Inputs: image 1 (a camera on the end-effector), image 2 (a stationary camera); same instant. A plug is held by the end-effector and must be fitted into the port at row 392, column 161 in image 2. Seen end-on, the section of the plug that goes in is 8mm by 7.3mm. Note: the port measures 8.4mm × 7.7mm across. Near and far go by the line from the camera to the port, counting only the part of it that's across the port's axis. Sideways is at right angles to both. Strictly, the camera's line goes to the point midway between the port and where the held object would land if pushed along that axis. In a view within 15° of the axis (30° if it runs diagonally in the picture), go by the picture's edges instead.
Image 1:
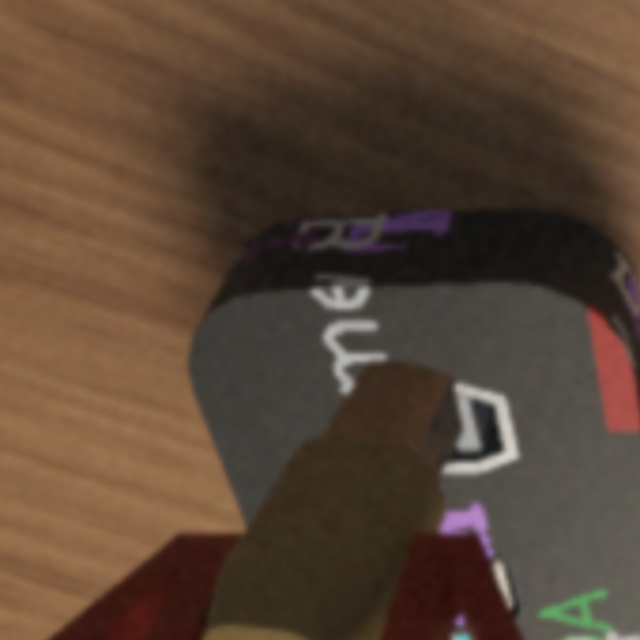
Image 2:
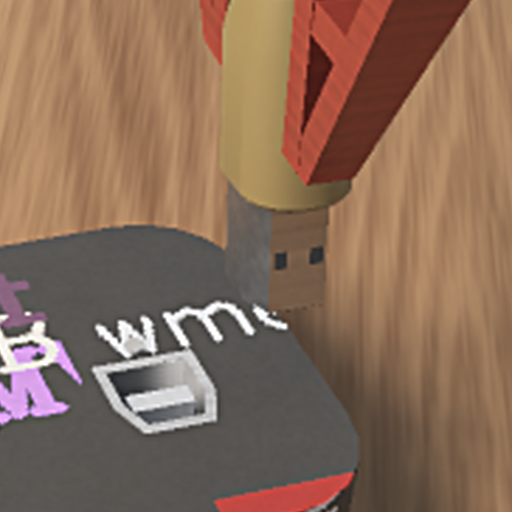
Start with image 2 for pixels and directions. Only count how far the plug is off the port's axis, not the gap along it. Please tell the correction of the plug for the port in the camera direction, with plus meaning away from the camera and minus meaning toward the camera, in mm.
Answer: -5.1 mm

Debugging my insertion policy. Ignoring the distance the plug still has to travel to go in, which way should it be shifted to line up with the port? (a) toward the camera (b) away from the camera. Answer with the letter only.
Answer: a

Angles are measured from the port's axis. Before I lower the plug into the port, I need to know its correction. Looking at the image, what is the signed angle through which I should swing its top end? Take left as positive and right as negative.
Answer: -4.8°

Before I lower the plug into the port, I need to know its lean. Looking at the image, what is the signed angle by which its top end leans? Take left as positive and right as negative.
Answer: 4.8°

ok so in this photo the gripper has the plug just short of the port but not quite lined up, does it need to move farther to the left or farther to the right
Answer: farther to the left

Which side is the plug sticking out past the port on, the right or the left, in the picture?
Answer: right

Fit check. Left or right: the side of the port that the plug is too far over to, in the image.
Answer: Right

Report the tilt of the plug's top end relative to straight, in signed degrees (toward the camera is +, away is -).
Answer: -6.7°

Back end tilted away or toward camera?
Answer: away

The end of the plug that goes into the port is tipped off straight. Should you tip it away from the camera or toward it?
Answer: away
